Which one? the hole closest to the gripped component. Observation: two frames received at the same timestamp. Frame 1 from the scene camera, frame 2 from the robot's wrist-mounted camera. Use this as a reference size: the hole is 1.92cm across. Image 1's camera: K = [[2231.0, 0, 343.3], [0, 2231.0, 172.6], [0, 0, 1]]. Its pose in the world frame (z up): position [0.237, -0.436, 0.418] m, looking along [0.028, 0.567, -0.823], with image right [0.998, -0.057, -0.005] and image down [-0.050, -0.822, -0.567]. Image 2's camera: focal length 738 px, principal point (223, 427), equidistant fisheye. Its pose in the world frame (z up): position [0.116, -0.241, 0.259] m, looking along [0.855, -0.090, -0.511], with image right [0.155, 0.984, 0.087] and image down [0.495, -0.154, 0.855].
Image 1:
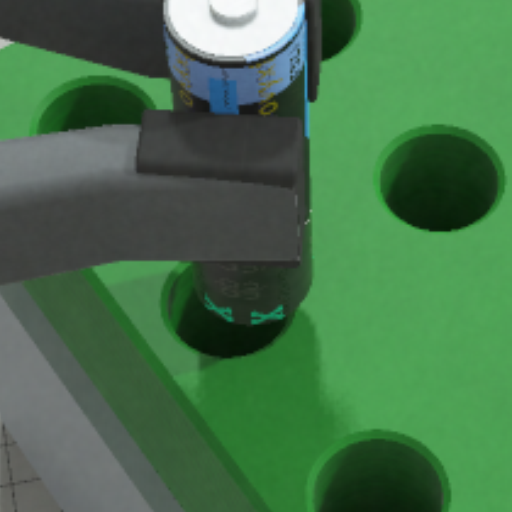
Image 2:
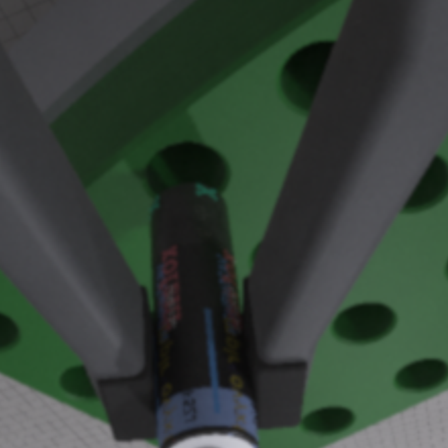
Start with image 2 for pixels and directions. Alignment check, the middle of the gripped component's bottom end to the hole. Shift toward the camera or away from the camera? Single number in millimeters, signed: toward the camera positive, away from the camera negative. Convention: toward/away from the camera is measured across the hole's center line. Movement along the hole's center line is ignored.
4.1
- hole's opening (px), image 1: (228, 300)
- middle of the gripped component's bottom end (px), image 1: (253, 274)
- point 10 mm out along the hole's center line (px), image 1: (225, 266)
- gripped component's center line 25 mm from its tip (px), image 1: (246, 181)
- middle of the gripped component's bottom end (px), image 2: (188, 212)
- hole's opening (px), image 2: (186, 176)
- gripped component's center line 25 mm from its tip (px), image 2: (195, 291)
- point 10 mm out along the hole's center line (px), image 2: (188, 203)
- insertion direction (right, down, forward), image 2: [-0.09, -0.86, 0.51]
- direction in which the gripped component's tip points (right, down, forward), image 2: [-0.09, -0.86, 0.51]
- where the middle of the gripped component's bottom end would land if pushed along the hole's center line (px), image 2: (186, 189)
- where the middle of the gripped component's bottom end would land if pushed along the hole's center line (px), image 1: (255, 302)
